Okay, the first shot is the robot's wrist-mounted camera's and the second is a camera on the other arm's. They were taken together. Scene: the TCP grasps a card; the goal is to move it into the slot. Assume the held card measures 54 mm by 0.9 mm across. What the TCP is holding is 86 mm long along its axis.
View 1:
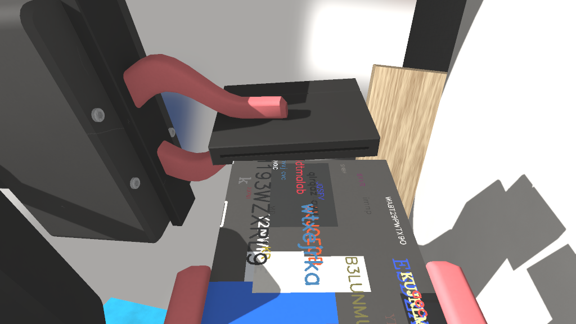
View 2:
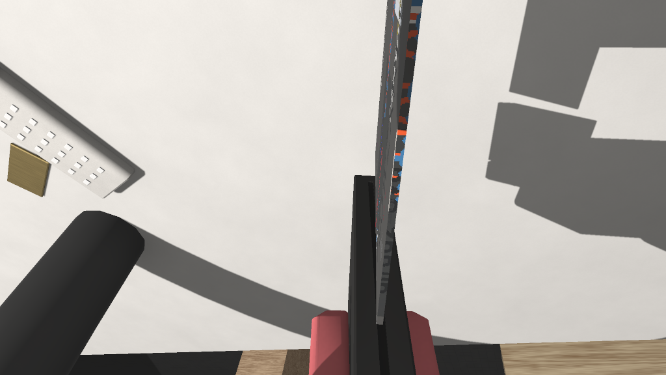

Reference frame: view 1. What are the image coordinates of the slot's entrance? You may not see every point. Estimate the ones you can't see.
[294, 152]

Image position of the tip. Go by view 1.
[309, 160]

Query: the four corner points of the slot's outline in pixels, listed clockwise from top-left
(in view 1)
[222, 154], [366, 146], [366, 149], [223, 157]

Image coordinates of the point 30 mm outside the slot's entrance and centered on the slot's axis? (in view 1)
[298, 215]

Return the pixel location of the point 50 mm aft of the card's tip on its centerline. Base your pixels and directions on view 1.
[321, 297]

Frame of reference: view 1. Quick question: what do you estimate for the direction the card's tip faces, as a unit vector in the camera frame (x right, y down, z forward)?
[-0.01, -0.64, 0.77]

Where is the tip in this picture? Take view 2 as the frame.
[377, 213]

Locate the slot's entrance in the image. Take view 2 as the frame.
[375, 249]

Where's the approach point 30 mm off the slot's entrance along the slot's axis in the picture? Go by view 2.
[389, 99]

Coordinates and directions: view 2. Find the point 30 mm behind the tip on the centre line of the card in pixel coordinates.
[391, 61]

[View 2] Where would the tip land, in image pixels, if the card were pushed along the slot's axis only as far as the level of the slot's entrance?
[376, 233]

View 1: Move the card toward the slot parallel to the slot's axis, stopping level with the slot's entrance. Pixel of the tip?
[308, 152]

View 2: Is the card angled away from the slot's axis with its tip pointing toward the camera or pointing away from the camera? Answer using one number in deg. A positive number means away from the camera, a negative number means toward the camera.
1.3

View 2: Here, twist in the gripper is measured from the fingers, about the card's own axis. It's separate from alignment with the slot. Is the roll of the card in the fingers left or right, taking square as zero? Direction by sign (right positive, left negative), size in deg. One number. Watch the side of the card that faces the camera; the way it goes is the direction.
-0.1

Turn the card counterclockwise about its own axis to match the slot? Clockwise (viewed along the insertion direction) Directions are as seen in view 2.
Yes

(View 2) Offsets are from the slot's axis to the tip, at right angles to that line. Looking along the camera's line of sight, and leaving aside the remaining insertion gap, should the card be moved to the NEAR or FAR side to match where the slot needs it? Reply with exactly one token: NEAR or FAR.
NEAR

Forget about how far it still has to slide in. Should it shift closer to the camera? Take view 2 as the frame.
Yes
